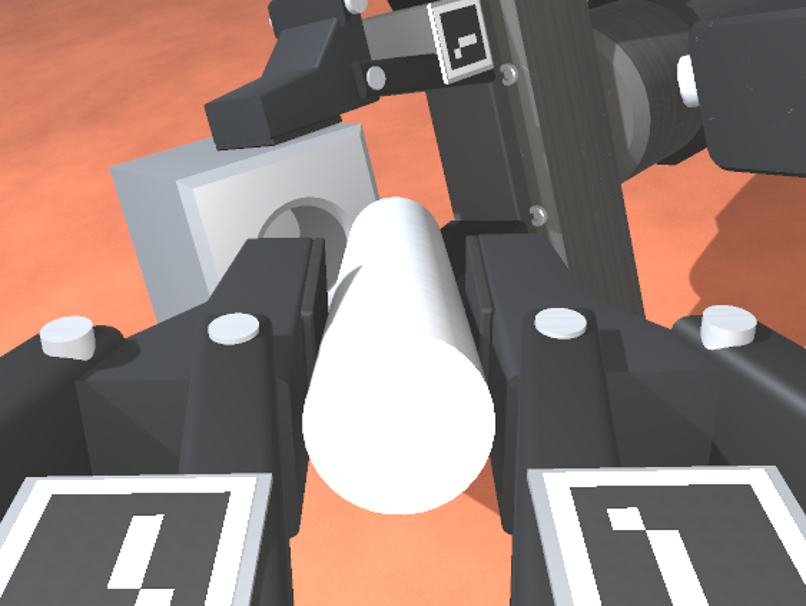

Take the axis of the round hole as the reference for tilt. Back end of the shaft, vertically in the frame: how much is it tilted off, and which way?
12°, down

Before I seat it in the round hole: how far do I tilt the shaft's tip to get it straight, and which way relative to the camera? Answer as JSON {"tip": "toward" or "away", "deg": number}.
{"tip": "toward", "deg": 27}

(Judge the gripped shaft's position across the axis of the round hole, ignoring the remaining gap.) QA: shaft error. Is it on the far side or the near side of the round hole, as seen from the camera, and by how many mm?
Far side, 13.4 mm

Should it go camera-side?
Yes.

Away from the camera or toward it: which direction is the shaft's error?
Away from the camera.

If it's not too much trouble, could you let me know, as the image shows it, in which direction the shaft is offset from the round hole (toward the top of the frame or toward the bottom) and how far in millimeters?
Toward the top of the frame, 6.1 mm

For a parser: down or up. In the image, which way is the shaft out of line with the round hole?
up

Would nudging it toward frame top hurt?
Yes
